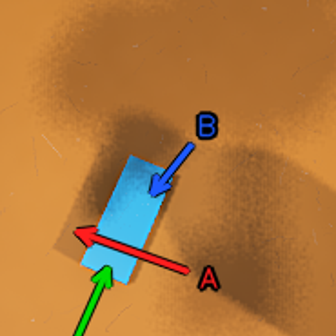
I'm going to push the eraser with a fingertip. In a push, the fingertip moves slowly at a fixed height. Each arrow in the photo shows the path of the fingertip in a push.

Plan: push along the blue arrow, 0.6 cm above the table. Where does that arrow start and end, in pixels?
From [190, 145] to [153, 192]

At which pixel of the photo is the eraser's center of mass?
[128, 220]

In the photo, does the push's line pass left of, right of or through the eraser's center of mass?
Through it

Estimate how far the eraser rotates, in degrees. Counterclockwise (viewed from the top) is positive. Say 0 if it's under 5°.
0
